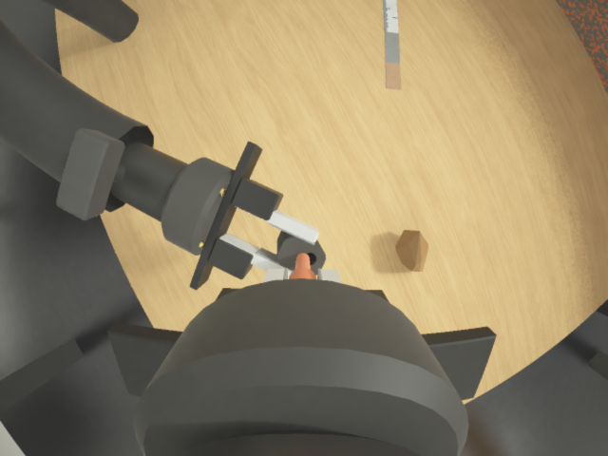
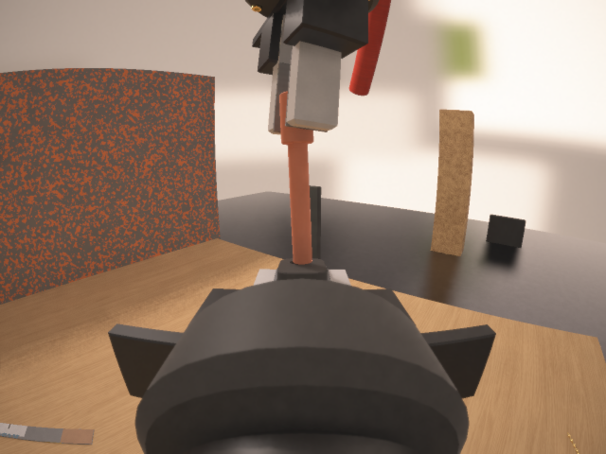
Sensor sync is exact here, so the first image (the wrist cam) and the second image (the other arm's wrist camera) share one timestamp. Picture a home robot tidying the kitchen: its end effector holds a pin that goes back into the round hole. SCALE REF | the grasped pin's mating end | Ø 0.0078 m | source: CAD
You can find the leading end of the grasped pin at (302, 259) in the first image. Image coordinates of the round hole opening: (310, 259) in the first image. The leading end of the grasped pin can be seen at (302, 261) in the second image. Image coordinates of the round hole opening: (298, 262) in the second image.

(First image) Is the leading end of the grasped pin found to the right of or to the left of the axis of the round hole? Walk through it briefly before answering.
Tip at (302, 259), round hole at (310, 259)
Gap along the axis ≈ 1.3 mm
Pushed straight in, it lands at (302, 258)
Its miss has a component of 7.0 px to the left
Scale that way ≈ 1.66 px/mm
Offset = 7.0 / 1.66 = 4.2 mm
Answer: left

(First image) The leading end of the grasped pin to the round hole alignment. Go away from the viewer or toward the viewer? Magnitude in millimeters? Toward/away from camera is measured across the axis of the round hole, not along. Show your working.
The first image: tip at (302, 259), round hole at (310, 259)
The second image: tip at (302, 261), round hole at (298, 262)
Let g be the gap along the axis, d the offset away from the first image's camera, and s the offset to the right in the first image
s ≈ -4.2 mm
In the first image it looks -1.3 mm out along the axis: 0.3 g + 0.95 d + 0.04 s = -1.3
In the second image it looks 0.4 mm out along the axis: 0.98 g + 0.13 d + 0.15 s = 0.4
Solving: g = 1.3 mm, d = -1.6 mm
Answer: 1.6 mm away

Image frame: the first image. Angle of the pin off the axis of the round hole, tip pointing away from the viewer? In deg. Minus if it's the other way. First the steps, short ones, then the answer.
Tip at (302, 259)
30 mm back along its center line: (302, 271)
If it were straight, that would be at (307, 276)
The difference has a component of 6.0 px toward the viewer
At about 1.87 px/mm, that's 6.0 / 1.87 = 3.2 mm
Its rear end leans asin(3.2 / 30) = 6° that way, so its tip points away from the viewer
Answer: 6

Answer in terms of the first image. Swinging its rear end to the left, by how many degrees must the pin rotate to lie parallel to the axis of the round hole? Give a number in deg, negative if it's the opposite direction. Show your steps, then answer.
Tip at (302, 259)
30 mm back along its center line: (302, 271)
If it were straight, that would be at (307, 276)
The difference has a component of 3.1 px to the left
At about 2.0 px/mm, that's 3.1 / 2.0 = 1.6 mm
Its rear end leans asin(1.6 / 30) = 3° that way, so its tip points to the right
Answer: -3
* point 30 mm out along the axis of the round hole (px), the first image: (316, 276)
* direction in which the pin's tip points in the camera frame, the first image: [0.00, -0.09, 1.00]
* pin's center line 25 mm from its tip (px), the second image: (300, 200)
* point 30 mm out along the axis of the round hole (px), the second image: (298, 190)
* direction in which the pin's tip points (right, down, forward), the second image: [0.04, 0.98, 0.19]
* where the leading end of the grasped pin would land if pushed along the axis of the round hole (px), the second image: (302, 264)

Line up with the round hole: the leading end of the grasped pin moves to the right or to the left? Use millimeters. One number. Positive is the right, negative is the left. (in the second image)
-1.6
